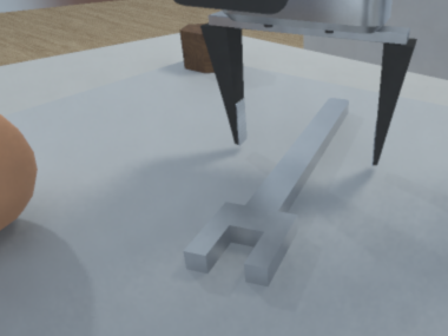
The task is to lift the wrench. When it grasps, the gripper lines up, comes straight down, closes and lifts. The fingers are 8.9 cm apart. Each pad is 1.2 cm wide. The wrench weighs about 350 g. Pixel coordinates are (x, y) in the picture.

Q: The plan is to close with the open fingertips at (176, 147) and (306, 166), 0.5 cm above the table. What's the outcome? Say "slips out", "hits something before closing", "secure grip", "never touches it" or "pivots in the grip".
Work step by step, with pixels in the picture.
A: Way in: a finger hits the wrench at (304, 163).
Answer: hits something before closing
